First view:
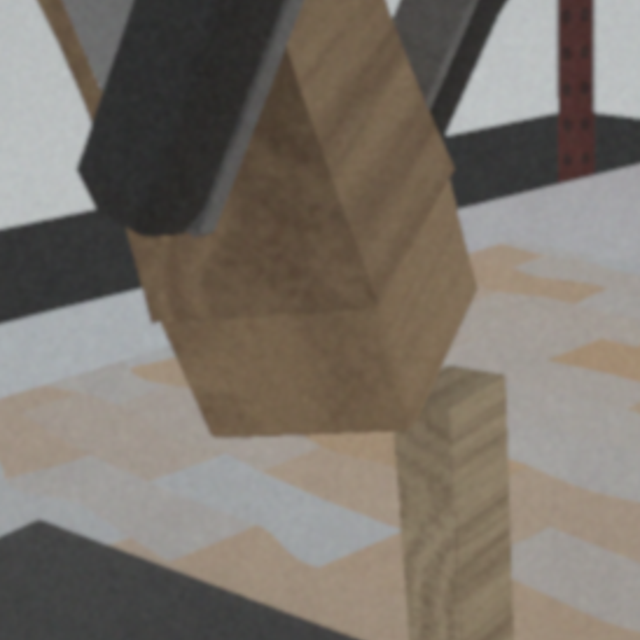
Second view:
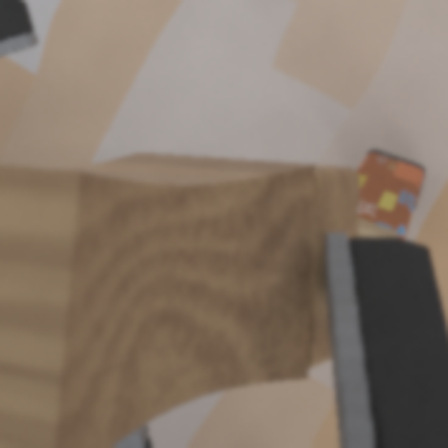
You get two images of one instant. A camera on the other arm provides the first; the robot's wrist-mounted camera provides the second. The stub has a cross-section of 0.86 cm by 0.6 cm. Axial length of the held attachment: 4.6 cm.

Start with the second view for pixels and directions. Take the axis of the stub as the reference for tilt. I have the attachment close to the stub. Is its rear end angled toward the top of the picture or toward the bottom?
Top

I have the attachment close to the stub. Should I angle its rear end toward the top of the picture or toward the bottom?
Bottom

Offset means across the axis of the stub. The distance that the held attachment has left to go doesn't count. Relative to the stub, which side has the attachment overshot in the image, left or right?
Left

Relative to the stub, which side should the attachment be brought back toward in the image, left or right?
Right

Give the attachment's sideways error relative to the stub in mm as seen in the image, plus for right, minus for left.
-5.7 mm

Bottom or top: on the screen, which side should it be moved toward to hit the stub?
bottom

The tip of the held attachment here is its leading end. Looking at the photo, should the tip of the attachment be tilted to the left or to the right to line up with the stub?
To the left.

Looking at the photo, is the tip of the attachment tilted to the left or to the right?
To the right.

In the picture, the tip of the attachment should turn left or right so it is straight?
left

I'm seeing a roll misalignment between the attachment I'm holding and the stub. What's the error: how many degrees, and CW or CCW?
16.7° CCW

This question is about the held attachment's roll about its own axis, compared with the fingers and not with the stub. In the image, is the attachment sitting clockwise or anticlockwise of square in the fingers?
clockwise

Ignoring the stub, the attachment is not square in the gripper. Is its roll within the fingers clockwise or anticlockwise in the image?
Clockwise

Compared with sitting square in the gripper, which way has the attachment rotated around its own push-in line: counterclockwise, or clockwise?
It has rotated clockwise, by 3.3 degrees.
